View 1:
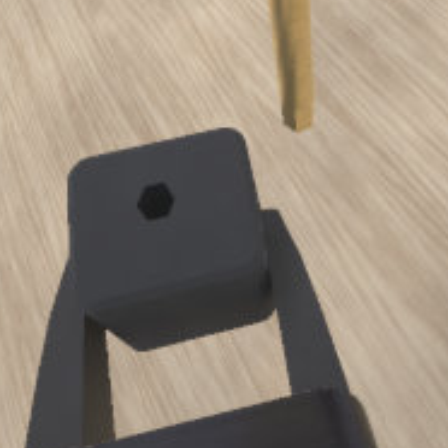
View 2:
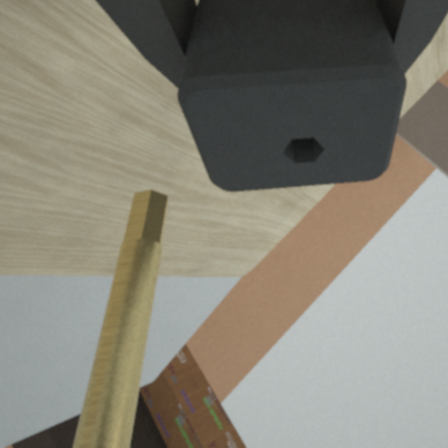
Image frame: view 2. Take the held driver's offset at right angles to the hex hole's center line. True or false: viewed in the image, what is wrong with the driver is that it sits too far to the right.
False
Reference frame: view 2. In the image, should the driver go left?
No
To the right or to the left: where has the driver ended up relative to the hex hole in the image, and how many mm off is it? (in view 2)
To the left, 25.5 mm
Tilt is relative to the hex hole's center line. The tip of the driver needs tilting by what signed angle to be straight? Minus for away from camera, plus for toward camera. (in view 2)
-2.9°
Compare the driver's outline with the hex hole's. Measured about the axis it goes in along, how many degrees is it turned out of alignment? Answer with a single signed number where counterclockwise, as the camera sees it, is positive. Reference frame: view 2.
+11.4 degrees
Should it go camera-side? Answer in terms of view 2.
Yes.
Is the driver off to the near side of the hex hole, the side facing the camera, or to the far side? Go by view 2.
far
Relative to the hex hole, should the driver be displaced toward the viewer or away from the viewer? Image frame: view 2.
Toward the viewer
